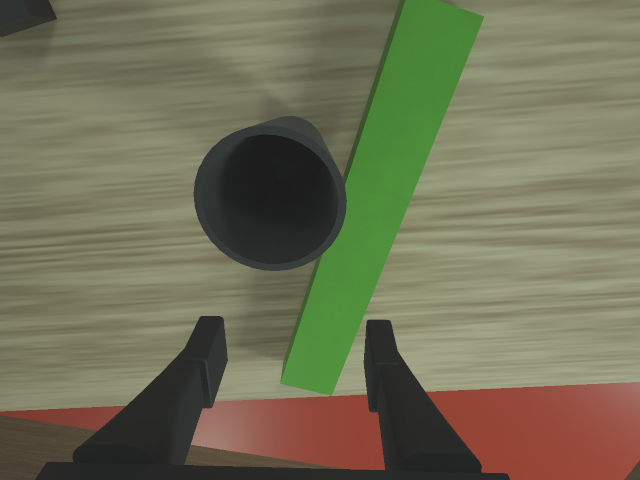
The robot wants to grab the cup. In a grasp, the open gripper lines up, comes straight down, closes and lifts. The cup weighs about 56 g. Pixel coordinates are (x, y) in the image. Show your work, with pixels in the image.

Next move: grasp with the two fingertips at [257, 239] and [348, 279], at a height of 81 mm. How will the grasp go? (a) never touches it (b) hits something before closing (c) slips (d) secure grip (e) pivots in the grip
Way in: a finger hits the cup at [241, 263].
Answer: b
